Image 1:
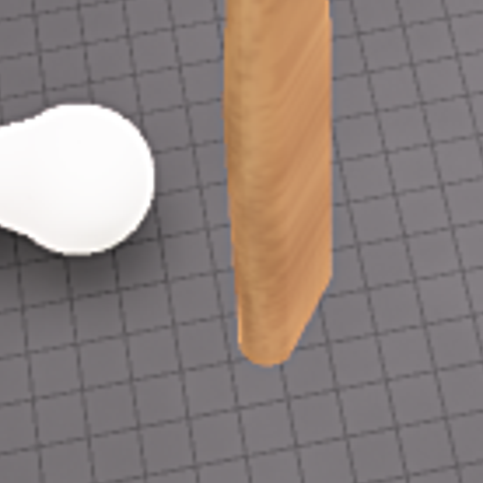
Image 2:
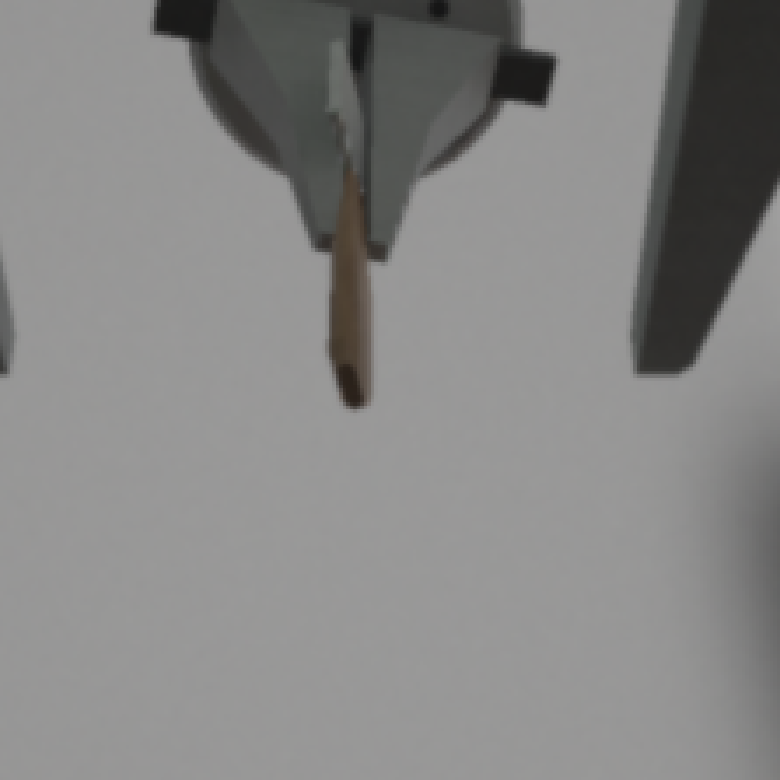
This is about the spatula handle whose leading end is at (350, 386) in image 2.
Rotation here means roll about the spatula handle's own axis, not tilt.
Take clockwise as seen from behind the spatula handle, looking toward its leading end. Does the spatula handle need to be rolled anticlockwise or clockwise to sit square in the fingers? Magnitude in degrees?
24 deg anticlockwise
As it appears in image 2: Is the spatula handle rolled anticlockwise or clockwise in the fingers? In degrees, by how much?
24 deg anticlockwise
